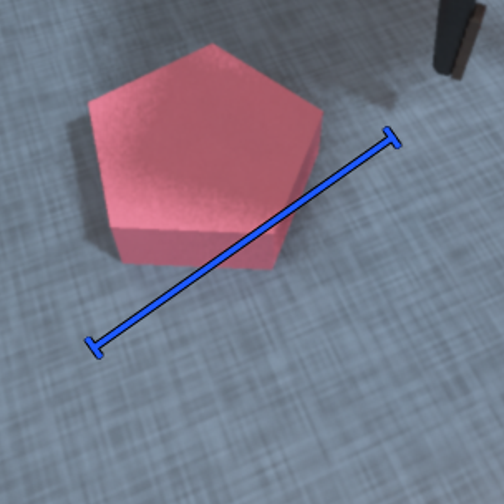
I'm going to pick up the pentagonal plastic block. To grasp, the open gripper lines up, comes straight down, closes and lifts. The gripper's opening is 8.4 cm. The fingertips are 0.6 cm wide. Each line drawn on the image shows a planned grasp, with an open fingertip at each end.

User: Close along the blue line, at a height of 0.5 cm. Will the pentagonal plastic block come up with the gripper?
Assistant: No.
